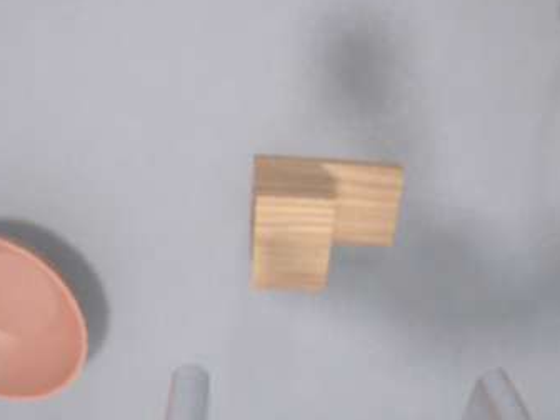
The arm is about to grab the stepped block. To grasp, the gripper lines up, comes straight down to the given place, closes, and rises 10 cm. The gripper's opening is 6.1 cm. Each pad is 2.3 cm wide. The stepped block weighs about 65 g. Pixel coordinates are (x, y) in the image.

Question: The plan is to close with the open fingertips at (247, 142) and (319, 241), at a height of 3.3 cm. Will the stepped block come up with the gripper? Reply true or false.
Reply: false
